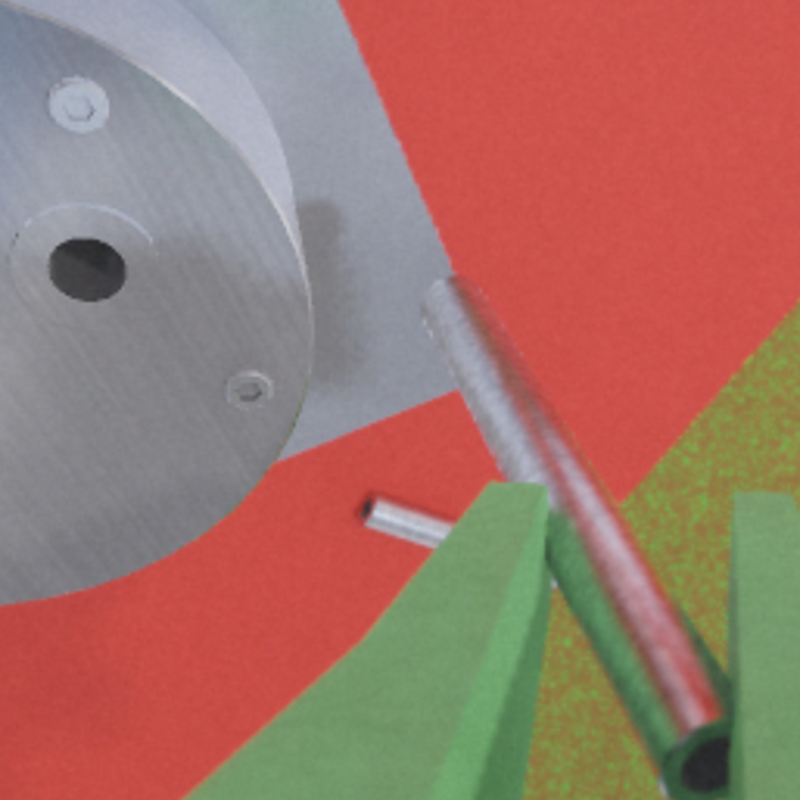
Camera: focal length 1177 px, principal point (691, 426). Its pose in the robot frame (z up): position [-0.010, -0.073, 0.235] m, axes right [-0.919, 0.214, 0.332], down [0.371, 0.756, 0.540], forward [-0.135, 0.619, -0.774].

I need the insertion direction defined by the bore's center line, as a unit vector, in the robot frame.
[0.00, 0.00, -1.00]
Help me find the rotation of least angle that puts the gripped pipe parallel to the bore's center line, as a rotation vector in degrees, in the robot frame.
[-3, 4, 0]
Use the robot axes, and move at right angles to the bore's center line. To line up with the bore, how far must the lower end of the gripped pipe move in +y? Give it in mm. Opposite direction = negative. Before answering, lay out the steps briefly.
Move right ≈ -41.9 mm, along [-0.95, 0.31, 0.00]
Move away from the camera ≈ -3.8 mm, along [0.31, 0.95, 0.00]
y: -41.9 × 0.31 + -3.8 × 0.95 = -16.6 mm
Answer: -16.6
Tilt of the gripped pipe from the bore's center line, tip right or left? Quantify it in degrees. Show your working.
Tip at (453, 306)
50 mm back along its center line: (572, 515)
If it were straight, that would be at (546, 552)
The difference has a component of 25.8 px right
At about 10.58 px/mm, that's 25.8 / 10.58 = 2.4 mm
Its back end leans asin(2.4 / 50) = 3° that way, so its tip points left
Answer: 3° left
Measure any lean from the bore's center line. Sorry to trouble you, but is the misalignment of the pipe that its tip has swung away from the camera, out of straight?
Yes
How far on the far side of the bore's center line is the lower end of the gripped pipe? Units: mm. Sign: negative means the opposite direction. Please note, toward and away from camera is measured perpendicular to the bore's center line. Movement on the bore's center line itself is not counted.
+3.8
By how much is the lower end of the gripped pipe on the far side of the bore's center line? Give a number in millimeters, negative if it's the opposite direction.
+3.8
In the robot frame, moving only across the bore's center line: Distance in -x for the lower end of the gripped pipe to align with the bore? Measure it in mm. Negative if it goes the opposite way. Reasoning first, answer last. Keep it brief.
Move right ≈ -41.9 mm, along [-0.95, 0.31, 0.00]
Move away from the camera ≈ -3.8 mm, along [0.31, 0.95, 0.00]
x: -41.9 × -0.95 + -3.8 × 0.31 = 38.6 mm
Answer: -38.6
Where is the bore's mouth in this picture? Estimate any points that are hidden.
(87, 270)
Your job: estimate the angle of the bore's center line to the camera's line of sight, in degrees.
26
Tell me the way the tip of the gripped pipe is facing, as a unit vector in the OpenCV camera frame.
[-0.38, -0.47, 0.80]
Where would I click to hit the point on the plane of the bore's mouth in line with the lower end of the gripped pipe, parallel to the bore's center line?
(439, 270)
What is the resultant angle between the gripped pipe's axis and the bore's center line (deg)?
5
